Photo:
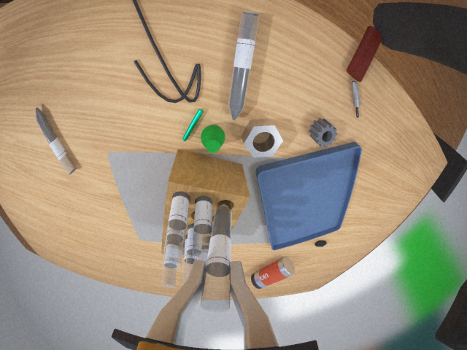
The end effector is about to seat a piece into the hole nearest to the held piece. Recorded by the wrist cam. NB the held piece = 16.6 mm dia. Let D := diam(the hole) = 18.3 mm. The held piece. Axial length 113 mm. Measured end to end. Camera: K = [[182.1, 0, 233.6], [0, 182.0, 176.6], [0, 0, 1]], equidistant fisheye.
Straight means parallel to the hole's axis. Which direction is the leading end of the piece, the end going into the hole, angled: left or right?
right
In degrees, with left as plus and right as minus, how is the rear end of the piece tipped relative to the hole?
+5°
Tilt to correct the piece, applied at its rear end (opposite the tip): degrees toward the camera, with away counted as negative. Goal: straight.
-17°
